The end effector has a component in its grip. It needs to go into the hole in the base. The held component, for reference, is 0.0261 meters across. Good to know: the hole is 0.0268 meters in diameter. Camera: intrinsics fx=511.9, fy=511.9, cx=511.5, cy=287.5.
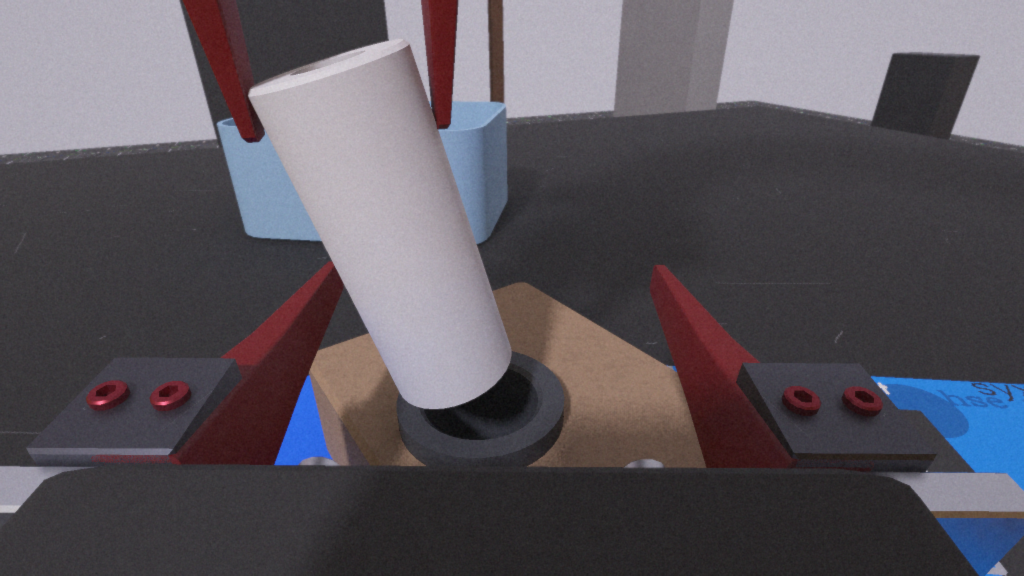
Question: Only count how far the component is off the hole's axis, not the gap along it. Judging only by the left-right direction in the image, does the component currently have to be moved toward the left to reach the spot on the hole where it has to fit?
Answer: No
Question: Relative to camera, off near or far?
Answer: Near
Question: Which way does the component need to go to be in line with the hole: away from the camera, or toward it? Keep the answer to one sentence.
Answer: It needs to go away from the camera.
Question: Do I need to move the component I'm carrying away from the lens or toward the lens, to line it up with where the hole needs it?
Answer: I need to move it away from the lens.
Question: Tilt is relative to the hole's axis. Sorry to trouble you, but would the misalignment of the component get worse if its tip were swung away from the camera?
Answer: Yes
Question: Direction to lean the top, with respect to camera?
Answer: Away from the camera.
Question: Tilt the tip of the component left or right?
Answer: Left
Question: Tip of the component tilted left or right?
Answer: Right
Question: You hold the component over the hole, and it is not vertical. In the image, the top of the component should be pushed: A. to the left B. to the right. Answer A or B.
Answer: B
